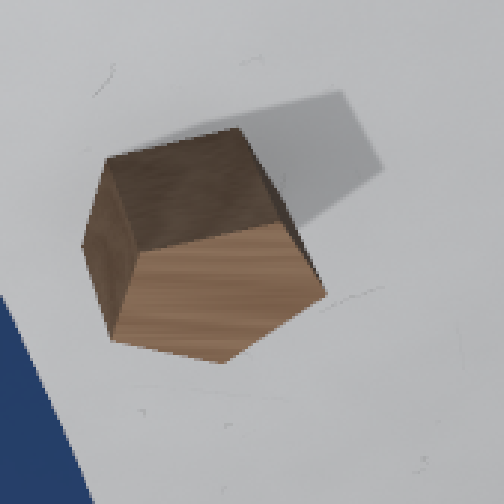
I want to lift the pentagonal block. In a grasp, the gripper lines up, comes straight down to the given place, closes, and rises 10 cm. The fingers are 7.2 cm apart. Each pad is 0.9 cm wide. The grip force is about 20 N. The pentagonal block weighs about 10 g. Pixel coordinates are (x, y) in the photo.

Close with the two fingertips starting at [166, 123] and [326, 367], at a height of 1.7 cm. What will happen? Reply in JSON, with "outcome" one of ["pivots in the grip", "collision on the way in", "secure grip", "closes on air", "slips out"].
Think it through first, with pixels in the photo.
Way in: clear.
The fingers overlap it by 0.4 cm from their tips.
Width at the pads: 2.8 cm
Once gripped, the pads press on it about 20° from head-on.
Weight: about 10 g
Center of mass: [196, 248], 0.8 cm horizontally from the middle of where it's gripped
The pads can hold that.
Answer: {"outcome": "secure grip"}
